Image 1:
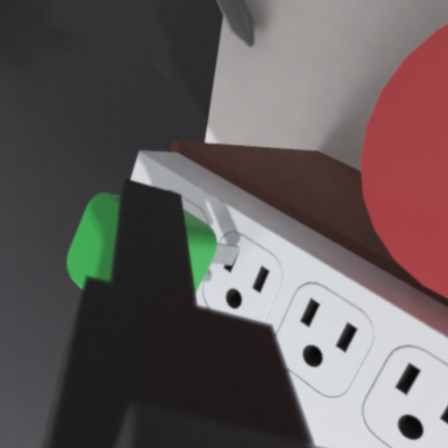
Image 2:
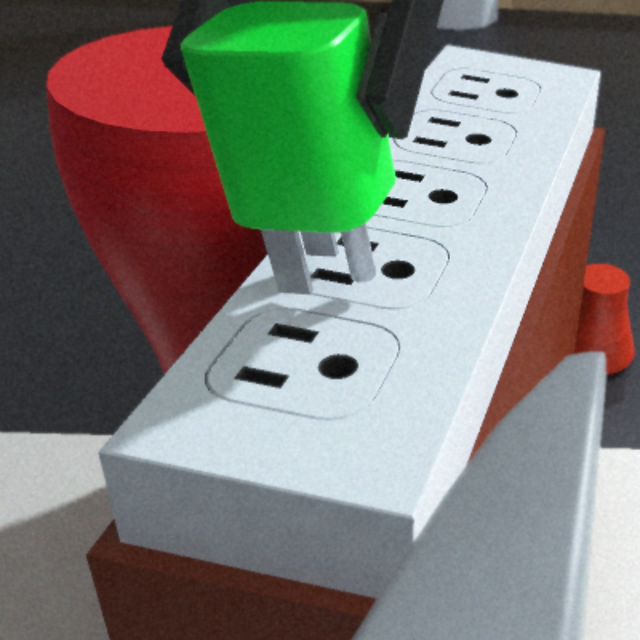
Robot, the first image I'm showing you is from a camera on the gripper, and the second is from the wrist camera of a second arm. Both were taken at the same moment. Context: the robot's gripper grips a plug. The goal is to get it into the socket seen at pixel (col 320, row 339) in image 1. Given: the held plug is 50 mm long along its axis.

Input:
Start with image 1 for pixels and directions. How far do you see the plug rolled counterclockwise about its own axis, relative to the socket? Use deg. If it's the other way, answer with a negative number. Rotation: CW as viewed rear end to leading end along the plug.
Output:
0.0
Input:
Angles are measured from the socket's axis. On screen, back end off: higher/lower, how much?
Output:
Higher, 8.0°
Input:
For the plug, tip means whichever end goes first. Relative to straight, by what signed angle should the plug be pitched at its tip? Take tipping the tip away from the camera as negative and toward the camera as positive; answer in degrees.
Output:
+4.0°
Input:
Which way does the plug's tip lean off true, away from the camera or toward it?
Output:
Away
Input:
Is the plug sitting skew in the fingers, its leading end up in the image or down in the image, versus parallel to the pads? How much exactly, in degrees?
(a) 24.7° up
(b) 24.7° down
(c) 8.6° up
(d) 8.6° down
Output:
d
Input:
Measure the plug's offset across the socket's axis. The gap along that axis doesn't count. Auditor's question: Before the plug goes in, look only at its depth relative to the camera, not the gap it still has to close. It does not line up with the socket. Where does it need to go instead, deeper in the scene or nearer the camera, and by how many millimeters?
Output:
Nearer the camera, 28.5 mm
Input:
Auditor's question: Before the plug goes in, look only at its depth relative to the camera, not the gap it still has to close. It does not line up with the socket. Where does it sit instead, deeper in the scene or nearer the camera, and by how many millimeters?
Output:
Deeper in the scene, 28.5 mm
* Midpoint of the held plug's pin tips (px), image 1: (214, 259)
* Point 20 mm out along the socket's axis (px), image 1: (282, 353)
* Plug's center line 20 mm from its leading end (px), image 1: (174, 255)
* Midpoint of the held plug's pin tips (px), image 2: (335, 275)
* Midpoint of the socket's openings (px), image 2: (418, 191)
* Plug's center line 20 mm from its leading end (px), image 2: (313, 184)
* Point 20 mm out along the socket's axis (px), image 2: (419, 112)
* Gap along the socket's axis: 3.2 mm
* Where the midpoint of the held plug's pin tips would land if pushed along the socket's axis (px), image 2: (335, 288)
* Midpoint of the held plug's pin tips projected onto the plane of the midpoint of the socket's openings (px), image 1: (220, 258)
